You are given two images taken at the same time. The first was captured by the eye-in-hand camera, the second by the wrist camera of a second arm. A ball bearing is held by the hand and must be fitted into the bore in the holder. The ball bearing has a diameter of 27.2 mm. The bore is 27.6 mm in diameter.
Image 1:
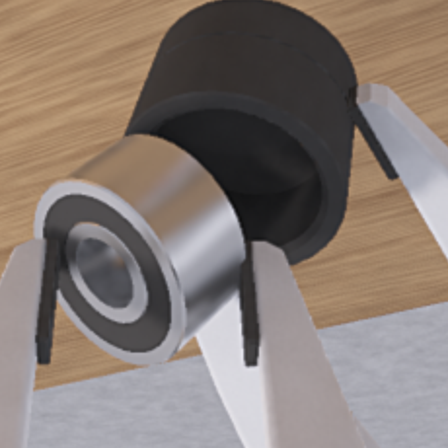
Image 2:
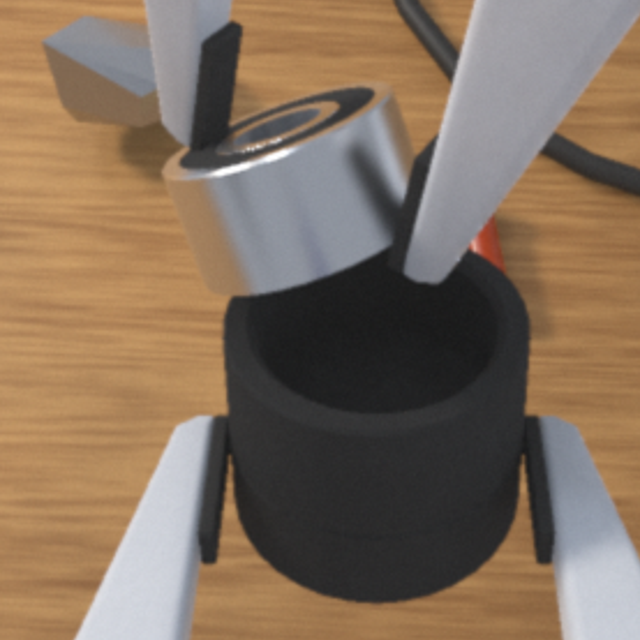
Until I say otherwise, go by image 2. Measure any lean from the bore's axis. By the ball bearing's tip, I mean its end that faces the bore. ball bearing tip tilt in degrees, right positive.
19
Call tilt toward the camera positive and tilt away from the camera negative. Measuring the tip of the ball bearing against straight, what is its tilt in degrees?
+19°
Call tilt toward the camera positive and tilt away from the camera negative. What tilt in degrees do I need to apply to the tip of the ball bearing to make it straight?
-19°
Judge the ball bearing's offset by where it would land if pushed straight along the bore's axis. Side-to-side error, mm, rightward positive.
-6.5 mm
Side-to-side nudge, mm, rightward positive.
6.5 mm
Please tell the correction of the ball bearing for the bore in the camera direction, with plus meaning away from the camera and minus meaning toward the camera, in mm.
-3.6 mm
